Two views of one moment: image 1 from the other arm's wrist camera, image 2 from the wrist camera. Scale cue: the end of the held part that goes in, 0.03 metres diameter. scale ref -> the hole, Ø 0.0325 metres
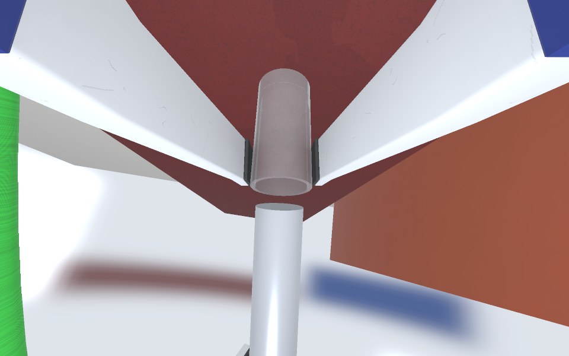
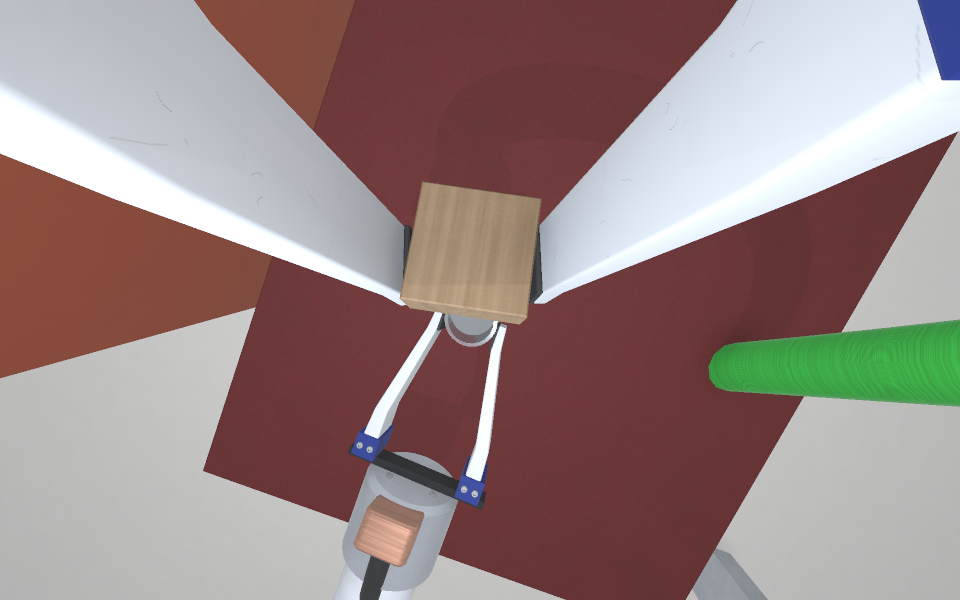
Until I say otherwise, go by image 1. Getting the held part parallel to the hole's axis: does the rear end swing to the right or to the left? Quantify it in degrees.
1 degree right

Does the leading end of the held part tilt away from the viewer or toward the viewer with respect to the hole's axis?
Toward

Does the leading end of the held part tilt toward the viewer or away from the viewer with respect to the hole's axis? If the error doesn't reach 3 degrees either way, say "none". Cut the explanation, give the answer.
Toward

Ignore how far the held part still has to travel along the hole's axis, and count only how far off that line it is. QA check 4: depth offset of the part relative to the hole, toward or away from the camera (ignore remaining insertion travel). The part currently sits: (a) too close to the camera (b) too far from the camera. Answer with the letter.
b

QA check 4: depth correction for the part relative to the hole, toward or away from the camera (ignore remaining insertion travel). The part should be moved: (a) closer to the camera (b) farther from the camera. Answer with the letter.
a
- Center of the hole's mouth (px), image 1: [281, 187]
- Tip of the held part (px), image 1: [279, 206]
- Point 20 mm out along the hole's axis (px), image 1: [280, 220]
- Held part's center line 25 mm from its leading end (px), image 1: [277, 245]
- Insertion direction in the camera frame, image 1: [0.03, -0.93, 0.36]
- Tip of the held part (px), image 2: [473, 312]
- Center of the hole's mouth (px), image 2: [470, 320]
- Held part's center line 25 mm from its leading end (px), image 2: [473, 306]
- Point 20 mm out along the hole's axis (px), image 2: [466, 327]
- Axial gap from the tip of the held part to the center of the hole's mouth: 9.7 mm
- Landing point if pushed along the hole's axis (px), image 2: [475, 310]
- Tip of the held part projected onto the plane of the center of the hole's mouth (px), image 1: [280, 191]
